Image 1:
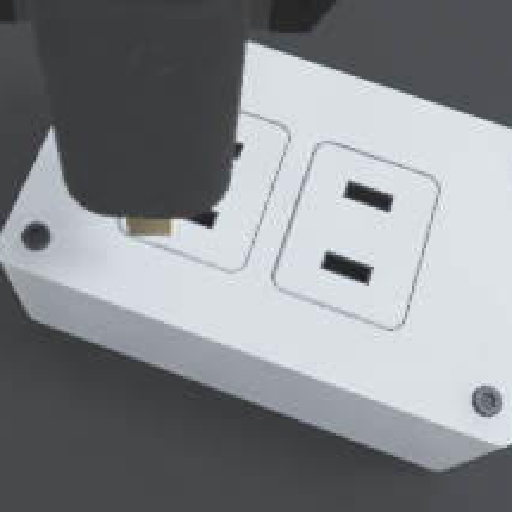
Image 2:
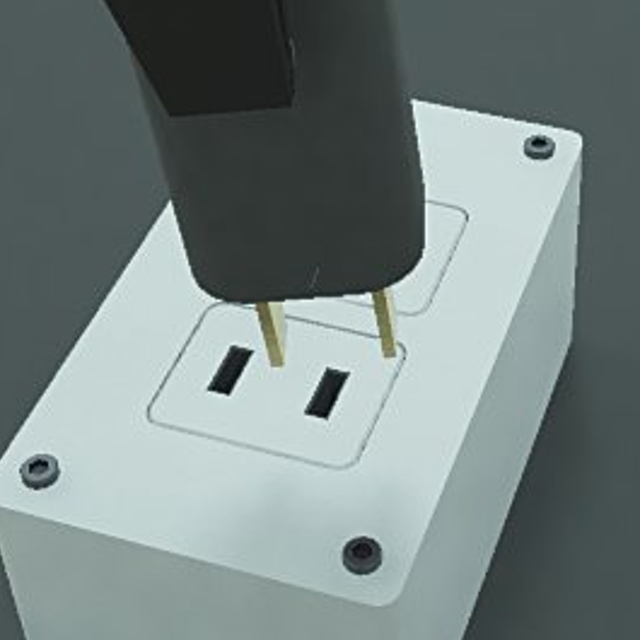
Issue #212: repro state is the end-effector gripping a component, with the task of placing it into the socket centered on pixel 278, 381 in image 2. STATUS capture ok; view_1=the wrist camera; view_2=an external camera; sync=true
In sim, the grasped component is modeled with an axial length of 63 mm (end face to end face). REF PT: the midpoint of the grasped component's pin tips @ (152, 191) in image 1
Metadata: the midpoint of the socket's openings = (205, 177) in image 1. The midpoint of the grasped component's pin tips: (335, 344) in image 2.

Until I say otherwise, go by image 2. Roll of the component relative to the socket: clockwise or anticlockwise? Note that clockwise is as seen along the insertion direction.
anticlockwise
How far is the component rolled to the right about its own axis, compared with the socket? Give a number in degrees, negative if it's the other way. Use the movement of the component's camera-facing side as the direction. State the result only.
+18.3
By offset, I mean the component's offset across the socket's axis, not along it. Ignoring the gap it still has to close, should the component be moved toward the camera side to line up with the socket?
No
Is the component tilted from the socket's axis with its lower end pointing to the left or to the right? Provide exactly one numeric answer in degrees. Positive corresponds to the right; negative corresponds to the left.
+5.5
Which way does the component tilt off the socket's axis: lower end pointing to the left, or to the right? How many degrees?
5.5° right
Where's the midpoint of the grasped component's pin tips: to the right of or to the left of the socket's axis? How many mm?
7.0 mm right
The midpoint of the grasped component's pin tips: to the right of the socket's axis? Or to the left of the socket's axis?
right
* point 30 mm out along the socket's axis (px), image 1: (213, 101)
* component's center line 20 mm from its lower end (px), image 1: (149, 125)
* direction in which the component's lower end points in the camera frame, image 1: [-0.04, 0.53, 0.84]
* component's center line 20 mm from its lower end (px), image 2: (307, 215)
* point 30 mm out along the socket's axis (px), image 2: (259, 199)
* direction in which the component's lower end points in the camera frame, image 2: [0.10, 0.74, 0.67]
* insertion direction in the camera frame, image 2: [0.00, 0.75, 0.66]
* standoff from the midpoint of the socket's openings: 15.2 mm
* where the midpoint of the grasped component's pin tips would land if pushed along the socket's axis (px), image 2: (341, 432)
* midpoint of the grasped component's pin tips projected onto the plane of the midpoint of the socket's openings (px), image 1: (153, 223)
